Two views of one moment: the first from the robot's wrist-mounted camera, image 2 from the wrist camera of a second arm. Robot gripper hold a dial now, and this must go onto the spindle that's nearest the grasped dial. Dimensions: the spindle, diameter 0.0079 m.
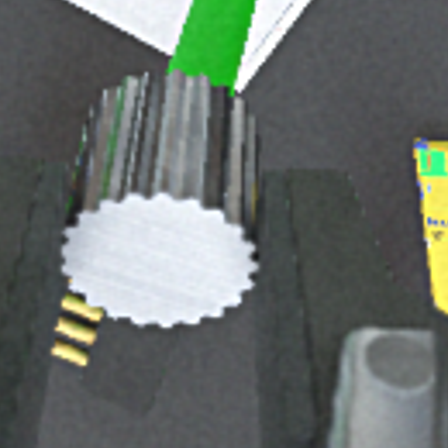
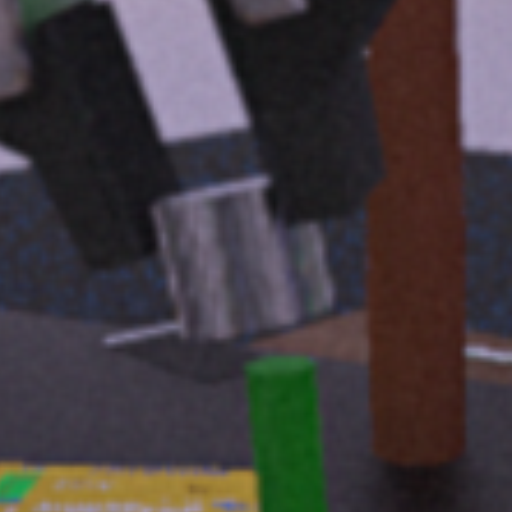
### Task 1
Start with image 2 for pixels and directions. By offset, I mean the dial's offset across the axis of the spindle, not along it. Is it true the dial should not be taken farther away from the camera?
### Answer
No
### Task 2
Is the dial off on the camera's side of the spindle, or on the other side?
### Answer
the camera's side
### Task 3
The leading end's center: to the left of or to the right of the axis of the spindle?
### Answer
Left
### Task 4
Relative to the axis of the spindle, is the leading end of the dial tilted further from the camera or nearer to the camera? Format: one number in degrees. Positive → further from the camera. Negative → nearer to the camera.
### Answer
-4
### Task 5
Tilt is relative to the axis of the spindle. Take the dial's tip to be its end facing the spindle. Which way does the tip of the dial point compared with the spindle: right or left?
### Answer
Right
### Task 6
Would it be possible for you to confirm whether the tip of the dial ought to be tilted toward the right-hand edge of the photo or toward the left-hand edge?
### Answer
It ought to be tilted toward the left-hand edge.
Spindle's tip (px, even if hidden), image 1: (185, 129)
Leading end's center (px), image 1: (172, 135)
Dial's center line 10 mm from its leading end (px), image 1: (162, 218)
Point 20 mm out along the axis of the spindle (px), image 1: (137, 289)
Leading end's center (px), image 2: (257, 320)
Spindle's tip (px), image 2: (280, 364)
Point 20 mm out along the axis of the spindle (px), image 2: (265, 189)
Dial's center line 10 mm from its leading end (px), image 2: (238, 230)
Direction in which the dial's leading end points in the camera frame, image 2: [0.21, 0.97, 0.11]
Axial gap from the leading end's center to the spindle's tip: 6 mm
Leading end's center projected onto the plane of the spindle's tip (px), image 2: (262, 376)
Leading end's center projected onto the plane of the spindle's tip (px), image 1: (186, 91)
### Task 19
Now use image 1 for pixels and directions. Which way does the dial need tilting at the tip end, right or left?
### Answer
Right
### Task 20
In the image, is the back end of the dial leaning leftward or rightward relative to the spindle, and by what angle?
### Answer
Rightward, 8°
